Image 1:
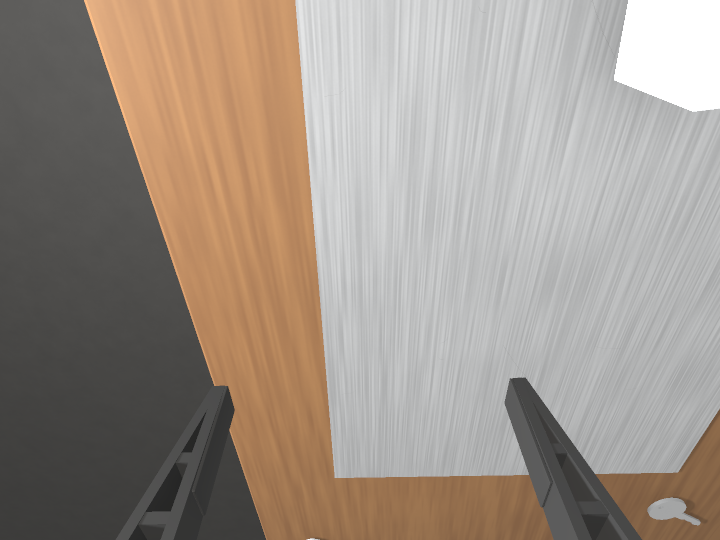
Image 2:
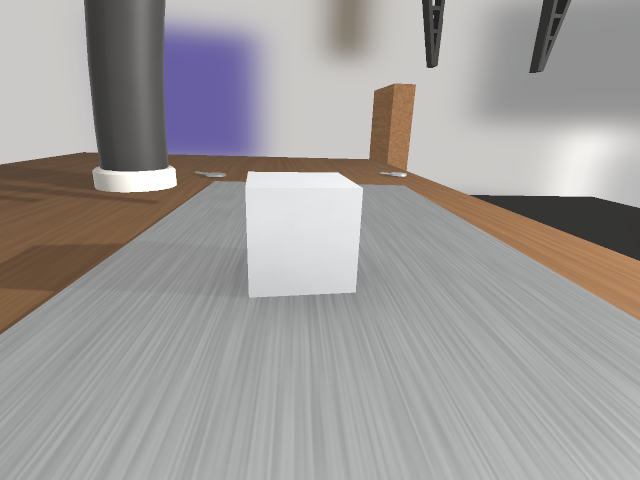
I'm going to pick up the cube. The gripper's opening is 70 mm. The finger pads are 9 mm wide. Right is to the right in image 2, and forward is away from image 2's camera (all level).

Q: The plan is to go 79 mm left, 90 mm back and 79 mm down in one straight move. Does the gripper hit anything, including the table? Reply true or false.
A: true
